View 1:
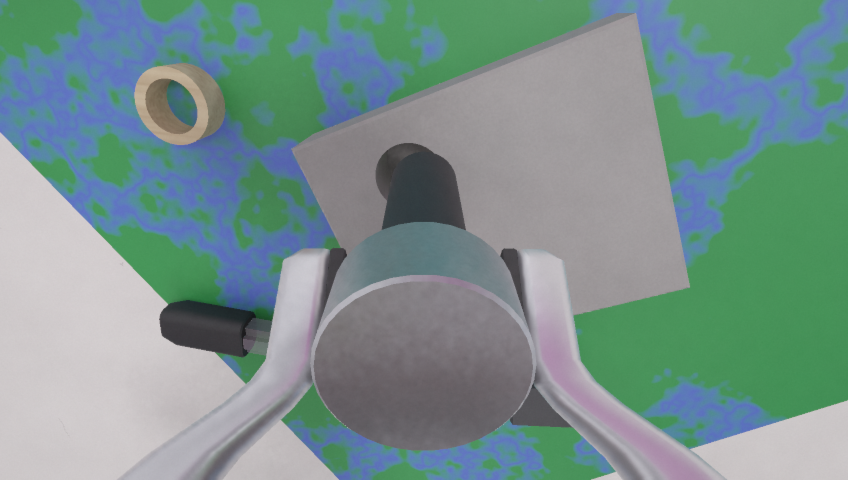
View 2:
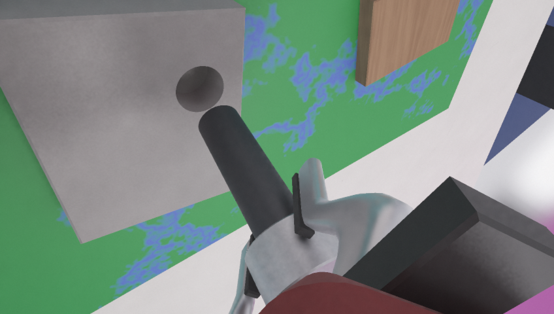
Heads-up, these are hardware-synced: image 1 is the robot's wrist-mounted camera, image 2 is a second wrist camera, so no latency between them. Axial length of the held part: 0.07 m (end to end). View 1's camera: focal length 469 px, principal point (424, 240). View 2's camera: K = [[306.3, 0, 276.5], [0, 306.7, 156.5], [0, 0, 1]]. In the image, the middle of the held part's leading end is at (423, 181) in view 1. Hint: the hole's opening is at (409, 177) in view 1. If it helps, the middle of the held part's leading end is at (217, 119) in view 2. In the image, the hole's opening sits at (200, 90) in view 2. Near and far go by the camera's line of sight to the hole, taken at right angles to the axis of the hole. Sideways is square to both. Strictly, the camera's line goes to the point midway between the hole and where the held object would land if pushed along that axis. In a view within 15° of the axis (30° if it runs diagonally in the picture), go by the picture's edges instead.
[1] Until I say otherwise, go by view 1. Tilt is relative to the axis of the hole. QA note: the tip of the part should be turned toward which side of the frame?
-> Right

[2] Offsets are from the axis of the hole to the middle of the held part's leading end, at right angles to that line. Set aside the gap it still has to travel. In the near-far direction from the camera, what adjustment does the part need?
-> Move it farther from the camera.

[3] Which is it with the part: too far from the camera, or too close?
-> Too close to the camera, 5.4 mm.

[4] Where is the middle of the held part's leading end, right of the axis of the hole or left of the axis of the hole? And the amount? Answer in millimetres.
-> 3.7 mm right

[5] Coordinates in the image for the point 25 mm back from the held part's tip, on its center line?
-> (423, 221)

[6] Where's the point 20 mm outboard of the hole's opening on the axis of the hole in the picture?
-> (397, 203)

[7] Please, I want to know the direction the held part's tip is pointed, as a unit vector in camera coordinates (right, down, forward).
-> [0.00, -0.44, 0.90]

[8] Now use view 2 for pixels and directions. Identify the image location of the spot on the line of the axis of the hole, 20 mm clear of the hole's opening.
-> (222, 115)

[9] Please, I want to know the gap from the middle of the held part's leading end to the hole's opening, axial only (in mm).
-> 12.7

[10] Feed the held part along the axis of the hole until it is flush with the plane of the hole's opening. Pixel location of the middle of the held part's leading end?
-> (204, 103)

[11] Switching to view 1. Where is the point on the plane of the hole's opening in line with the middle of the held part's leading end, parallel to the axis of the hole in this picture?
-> (429, 166)

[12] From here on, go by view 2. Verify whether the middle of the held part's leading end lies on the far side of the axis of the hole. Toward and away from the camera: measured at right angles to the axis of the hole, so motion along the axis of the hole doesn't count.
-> Yes

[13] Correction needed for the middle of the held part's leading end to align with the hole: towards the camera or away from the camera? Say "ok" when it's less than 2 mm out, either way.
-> Towards
